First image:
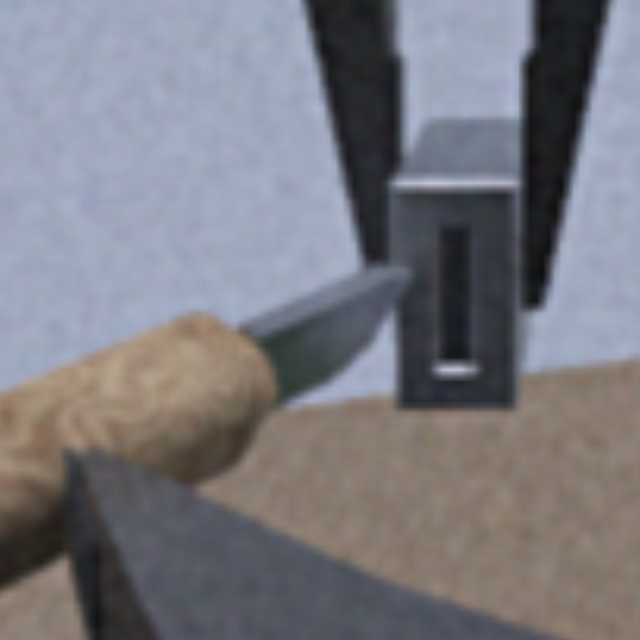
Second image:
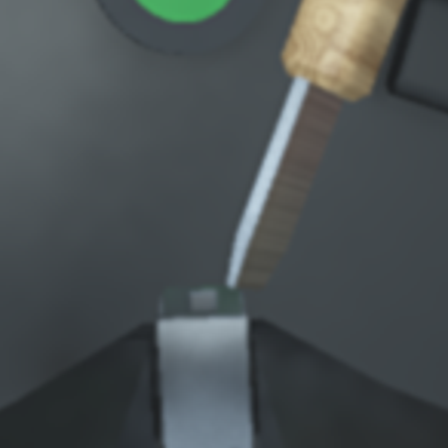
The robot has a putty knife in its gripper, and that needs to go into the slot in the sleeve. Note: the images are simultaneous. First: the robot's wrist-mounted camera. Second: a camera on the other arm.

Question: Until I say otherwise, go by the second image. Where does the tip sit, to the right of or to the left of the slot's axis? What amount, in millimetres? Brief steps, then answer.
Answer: Tip at [245, 287], slot at [201, 300]
Gap along the axis ≈ 1.7 mm
Pushed straight in, it lands at [245, 297]
Its miss has a component of 44.0 px to the right
Scale that way ≈ 6.0 px/mm
Offset = 44.0 / 6.0 = 7.3 mm
Answer: right, 7.3 mm
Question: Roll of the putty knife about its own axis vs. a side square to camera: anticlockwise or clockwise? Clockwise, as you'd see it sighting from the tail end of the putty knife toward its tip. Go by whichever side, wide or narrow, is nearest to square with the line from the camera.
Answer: clockwise
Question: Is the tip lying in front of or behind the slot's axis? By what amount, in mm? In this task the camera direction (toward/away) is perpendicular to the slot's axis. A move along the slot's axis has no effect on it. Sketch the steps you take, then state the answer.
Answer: The second image: tip at [245, 287], slot at [201, 300]
The first image: tip at [387, 308], slot at [455, 298]
Let g be the gap along the axis, d the offset away from the second image's camera, and s the offset to the right in the second image
s ≈ 7.3 mm
In the second image it looks 1.8 mm out along the axis: 0.98 g + 0.2 d = 1.8
In the first image it looks 3.1 mm out along the axis: 0.22 g + 0.94 d + 0.27 s = 3.1
Solving: g = 1.7 mm, d = 0.8 mm
Answer: behind, 0.8 mm
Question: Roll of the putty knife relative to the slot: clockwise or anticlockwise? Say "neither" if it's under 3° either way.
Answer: clockwise
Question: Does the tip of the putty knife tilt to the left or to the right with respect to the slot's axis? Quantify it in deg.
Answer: left, 23°
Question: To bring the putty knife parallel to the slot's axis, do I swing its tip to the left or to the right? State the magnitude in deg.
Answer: right, 23°
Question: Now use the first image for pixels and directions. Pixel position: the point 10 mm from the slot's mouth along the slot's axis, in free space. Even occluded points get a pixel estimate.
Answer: [449, 318]
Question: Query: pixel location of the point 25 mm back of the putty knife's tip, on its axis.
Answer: [270, 363]
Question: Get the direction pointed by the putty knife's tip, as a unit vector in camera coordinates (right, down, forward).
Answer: [0.52, -0.30, 0.80]
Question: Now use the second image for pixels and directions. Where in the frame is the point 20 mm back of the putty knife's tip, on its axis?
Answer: [288, 175]
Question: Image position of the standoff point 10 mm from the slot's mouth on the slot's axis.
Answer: [198, 241]
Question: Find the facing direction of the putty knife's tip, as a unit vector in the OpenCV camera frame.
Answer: [-0.37, 0.92, 0.16]
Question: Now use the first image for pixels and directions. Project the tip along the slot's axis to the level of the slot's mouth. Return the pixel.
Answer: [389, 304]
